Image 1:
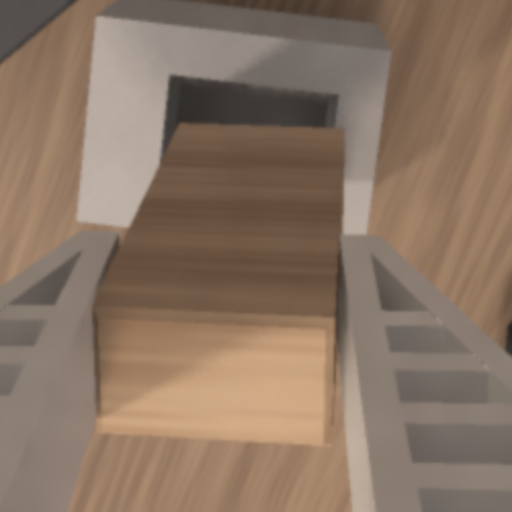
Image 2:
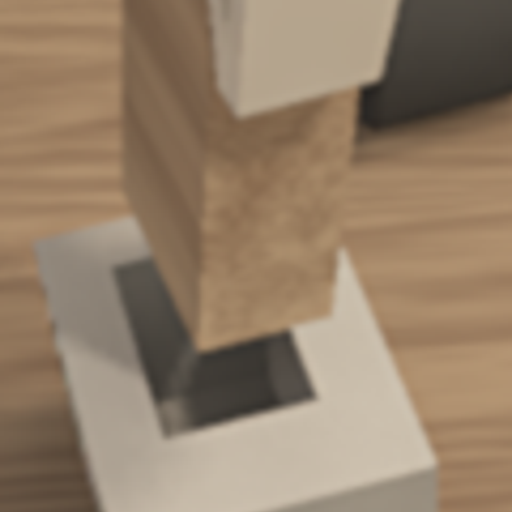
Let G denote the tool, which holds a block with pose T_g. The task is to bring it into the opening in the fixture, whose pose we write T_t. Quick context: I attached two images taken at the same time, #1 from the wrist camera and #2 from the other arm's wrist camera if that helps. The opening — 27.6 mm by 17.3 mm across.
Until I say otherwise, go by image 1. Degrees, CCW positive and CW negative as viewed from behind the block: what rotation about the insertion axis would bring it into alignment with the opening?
-6°
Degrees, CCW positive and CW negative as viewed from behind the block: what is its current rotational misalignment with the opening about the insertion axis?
6°
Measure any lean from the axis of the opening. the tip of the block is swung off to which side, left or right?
right
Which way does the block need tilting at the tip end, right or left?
Left
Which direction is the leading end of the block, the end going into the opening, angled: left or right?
right
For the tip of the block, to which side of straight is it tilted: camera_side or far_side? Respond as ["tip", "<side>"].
["tip", "camera_side"]
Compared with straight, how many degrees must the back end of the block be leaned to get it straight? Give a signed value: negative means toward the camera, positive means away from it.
-7°
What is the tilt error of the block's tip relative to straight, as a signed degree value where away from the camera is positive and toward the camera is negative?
-7°
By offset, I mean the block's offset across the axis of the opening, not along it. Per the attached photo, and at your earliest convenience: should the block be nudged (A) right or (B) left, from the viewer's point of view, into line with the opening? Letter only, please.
B
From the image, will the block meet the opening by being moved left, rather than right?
Yes
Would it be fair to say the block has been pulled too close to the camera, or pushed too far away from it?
pushed
